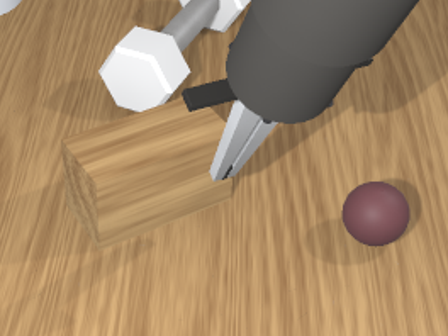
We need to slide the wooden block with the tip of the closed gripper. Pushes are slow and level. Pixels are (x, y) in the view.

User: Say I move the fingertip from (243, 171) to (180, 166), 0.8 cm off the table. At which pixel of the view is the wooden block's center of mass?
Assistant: (148, 170)

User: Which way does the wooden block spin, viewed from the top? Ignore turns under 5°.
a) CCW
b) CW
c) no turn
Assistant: a
